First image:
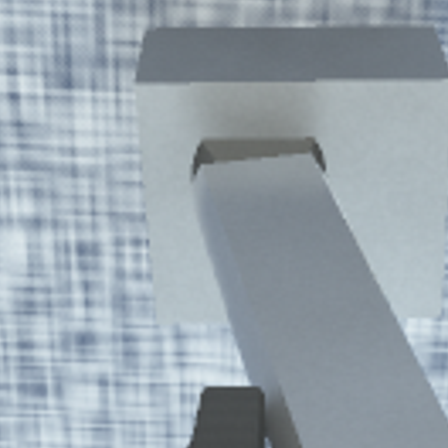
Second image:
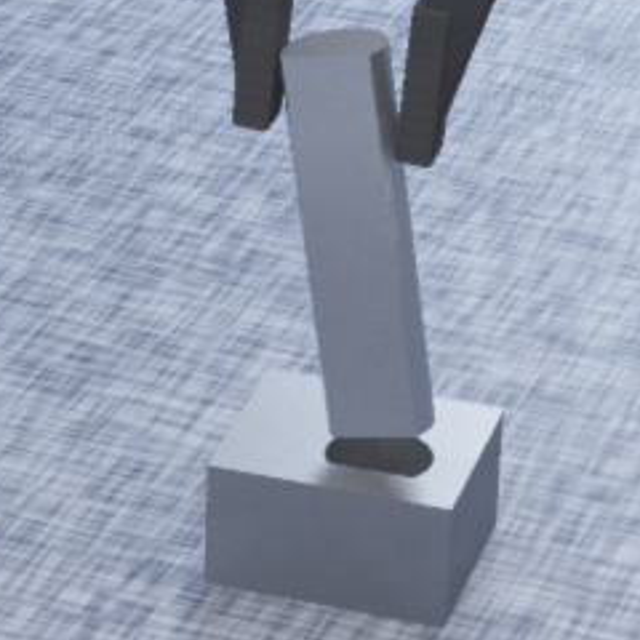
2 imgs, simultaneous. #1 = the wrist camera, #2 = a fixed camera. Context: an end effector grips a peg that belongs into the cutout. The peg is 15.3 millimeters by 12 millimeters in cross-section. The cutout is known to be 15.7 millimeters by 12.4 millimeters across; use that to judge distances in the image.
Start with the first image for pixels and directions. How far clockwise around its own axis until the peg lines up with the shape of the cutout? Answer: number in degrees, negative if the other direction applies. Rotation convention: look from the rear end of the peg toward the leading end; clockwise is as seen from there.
+1
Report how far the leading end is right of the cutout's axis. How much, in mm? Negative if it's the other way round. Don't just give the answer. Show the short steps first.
Leading end at (258, 194), cutout at (259, 176)
Gap along the axis ≈ 5.1 mm
Pushed straight in, it lands at (258, 176)
Its miss has a component of 1.5 px left
Scale that way ≈ 8.62 px/mm
Offset = 1.5 / 8.62 = 0.2 mm
Answer: -0.2
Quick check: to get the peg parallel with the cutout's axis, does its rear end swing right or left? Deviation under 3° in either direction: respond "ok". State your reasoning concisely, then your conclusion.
Leading end at (258, 194)
30 mm back along its center line: (318, 339)
If it were straight, that would be at (260, 325)
The difference has a component of 57.5 px right
At about 10.49 px/mm, that's 57.5 / 10.49 = 5.5 mm
Its rear end leans asin(5.5 / 30) = 11° that way, so its leading end points left
Answer: Left
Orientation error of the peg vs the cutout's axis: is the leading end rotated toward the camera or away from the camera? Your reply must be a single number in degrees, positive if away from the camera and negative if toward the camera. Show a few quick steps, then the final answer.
Leading end at (258, 194)
30 mm back along its center line: (318, 339)
If it were straight, that would be at (260, 325)
The difference has a component of 16.8 px away from the camera
At about 9.23 px/mm, that's 16.8 / 9.23 = 1.8 mm
Its rear end leans asin(1.8 / 30) = 3° that way, so its leading end points toward the camera
Answer: -3
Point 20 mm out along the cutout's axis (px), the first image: (261, 253)
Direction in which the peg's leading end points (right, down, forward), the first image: [-0.25, -0.62, 0.74]
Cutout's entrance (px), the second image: (379, 455)
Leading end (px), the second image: (382, 424)
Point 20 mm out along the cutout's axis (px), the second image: (385, 331)
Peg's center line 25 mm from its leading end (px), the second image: (361, 260)
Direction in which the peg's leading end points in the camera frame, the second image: [0.14, 0.93, 0.34]
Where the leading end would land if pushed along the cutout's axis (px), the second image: (380, 455)
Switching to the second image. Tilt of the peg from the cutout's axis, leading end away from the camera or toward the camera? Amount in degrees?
Toward, 6°
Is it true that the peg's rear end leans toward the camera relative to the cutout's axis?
No
